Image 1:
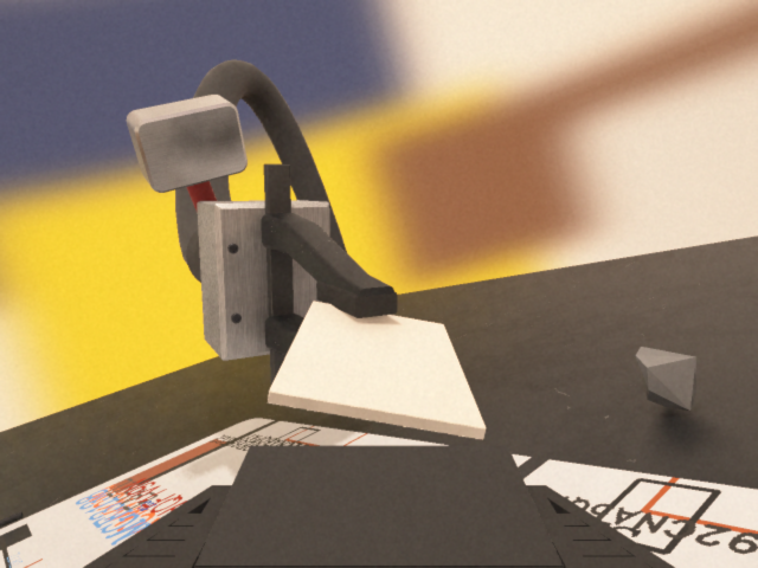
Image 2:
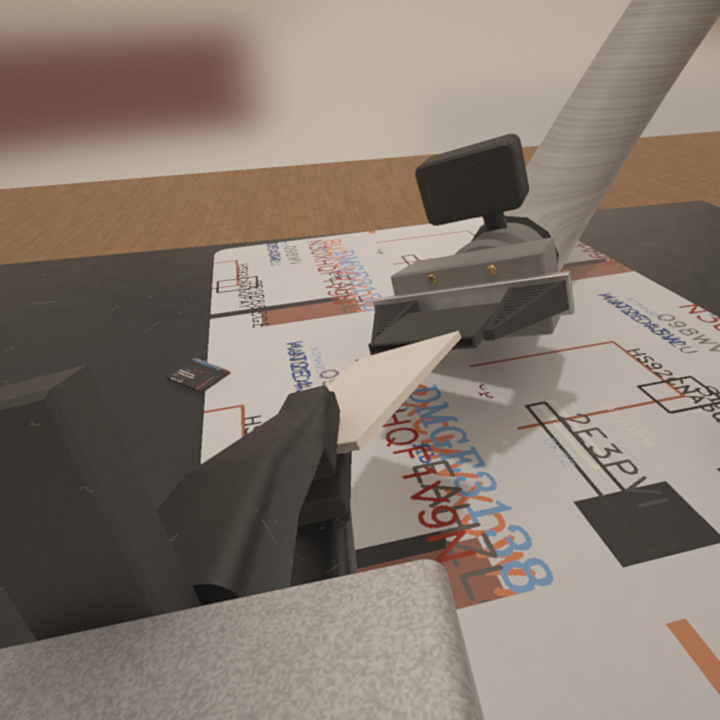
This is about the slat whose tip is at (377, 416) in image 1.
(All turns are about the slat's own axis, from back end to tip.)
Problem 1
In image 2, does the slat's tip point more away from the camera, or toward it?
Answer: Away

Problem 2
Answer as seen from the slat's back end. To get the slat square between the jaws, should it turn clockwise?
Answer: Yes

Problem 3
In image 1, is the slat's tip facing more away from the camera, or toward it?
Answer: Toward
